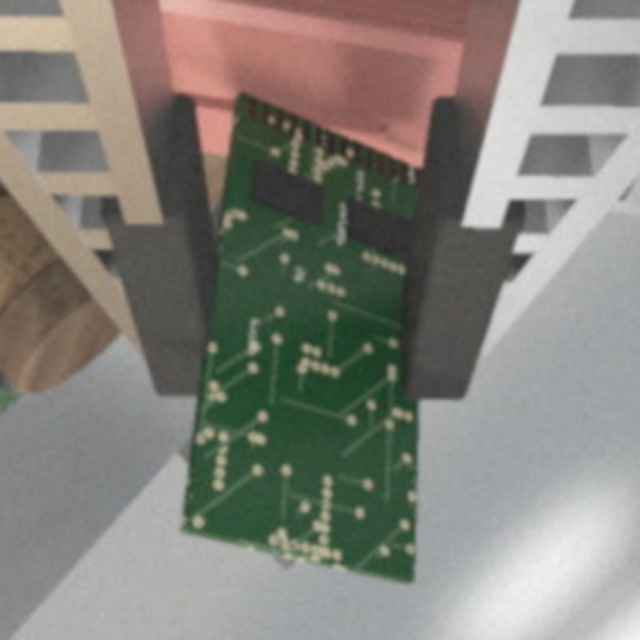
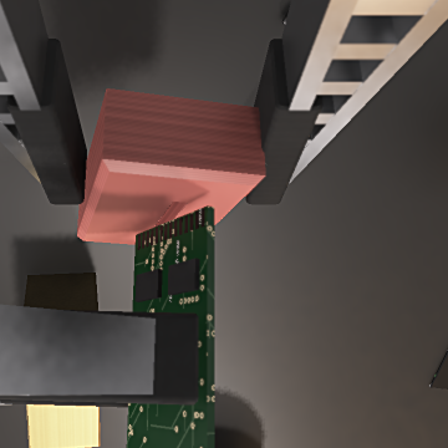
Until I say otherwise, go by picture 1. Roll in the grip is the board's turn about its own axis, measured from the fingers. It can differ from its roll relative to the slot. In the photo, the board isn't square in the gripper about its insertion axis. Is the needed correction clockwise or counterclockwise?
Counterclockwise

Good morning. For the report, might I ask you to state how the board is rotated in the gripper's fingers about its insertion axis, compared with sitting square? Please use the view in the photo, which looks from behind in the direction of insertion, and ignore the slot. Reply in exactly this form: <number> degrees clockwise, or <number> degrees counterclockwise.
31.3 degrees clockwise

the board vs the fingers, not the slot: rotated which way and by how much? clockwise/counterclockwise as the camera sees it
clockwise, 31.3°

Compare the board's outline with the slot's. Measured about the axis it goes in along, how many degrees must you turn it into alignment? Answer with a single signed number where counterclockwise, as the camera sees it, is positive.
+17.5 degrees

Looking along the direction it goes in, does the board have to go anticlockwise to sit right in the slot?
Yes

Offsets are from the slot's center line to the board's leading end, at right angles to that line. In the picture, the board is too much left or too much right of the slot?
Too much right

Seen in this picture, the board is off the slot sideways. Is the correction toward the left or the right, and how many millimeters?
Toward the left, 8.0 mm

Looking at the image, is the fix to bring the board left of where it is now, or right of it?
The fix is to bring it left.

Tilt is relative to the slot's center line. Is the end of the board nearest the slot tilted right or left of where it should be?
right

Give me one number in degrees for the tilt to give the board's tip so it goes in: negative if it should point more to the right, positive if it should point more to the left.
+3.2°

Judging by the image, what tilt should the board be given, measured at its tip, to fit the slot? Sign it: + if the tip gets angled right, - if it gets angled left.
-3.2°

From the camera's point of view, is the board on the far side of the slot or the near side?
The far side
